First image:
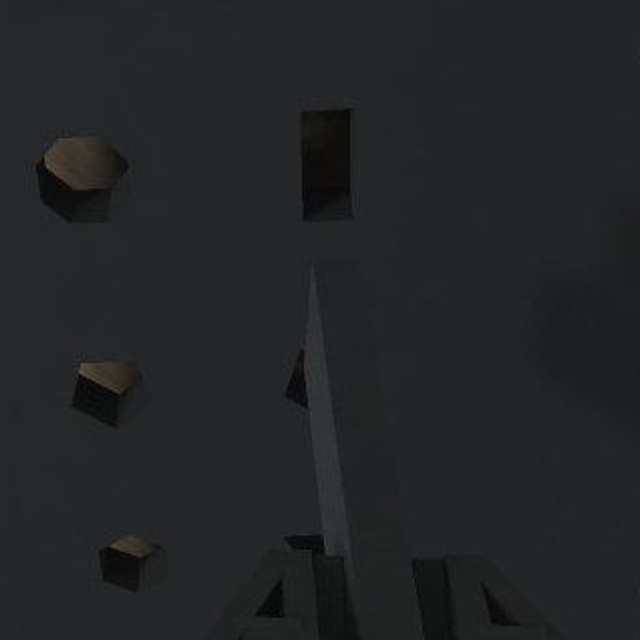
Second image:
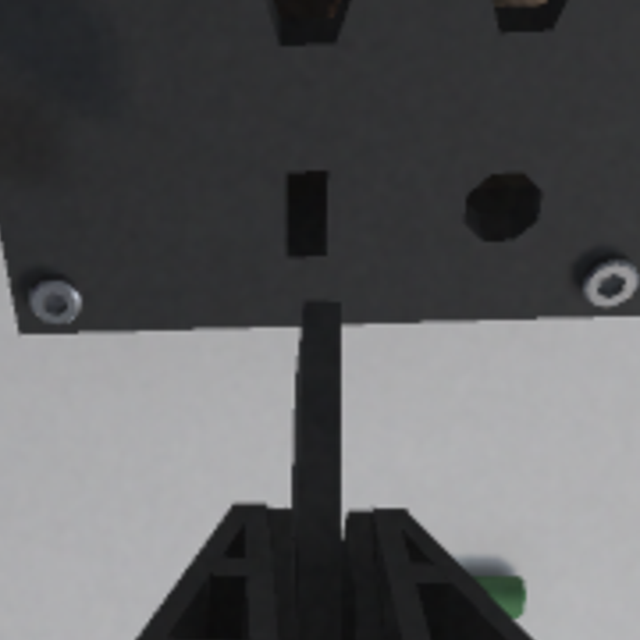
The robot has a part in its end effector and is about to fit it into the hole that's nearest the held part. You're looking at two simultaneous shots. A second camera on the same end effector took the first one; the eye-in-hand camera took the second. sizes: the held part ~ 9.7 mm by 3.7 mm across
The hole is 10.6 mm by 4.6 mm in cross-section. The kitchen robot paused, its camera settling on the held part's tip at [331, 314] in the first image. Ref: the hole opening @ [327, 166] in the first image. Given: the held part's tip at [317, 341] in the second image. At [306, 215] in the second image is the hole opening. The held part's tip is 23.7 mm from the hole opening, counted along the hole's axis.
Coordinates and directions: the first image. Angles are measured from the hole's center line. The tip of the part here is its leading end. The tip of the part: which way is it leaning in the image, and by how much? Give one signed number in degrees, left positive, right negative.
2°
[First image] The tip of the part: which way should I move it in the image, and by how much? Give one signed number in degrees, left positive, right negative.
-2°
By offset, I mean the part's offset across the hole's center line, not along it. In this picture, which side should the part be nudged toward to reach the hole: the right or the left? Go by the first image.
It should be nudged toward the right.
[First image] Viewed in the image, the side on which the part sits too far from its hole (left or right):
Left
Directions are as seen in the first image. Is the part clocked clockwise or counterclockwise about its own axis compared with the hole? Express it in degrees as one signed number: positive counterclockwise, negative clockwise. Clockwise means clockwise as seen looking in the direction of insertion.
-5
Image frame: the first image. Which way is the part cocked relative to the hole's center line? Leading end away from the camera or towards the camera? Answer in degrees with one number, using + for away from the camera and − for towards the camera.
1
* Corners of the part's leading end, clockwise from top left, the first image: [312, 259], [360, 259], [349, 367], [303, 366]
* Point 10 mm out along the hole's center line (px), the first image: [332, 225]
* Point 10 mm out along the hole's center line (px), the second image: [308, 264]
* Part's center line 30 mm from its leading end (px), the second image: [314, 553]
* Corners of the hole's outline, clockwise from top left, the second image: [286, 172], [328, 170], [326, 256], [286, 257]
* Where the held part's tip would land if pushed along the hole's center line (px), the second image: [312, 216]
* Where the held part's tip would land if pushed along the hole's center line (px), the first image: [319, 165]
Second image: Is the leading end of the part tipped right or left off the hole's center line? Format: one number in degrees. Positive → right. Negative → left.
2
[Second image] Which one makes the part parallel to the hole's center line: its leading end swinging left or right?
Left
